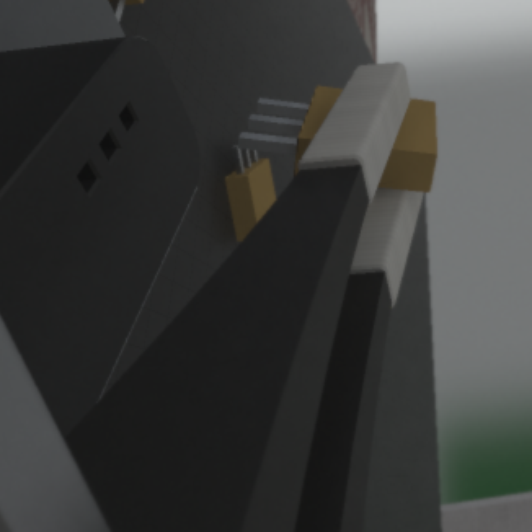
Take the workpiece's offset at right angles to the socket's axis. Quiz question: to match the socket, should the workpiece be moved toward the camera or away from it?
Toward it

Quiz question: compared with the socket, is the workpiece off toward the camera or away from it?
Away from it

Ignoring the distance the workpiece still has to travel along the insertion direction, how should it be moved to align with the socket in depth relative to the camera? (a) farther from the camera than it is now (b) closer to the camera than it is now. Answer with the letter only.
b

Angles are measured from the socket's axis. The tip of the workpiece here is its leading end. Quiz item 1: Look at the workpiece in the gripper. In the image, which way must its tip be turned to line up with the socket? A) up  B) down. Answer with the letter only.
B

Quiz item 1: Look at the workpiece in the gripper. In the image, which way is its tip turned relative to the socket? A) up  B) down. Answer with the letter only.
A

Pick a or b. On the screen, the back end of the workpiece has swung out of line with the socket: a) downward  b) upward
a

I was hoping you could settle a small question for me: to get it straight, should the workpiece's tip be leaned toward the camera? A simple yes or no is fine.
No

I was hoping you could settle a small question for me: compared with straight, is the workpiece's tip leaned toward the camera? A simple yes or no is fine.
Yes

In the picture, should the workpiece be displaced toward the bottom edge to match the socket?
Yes
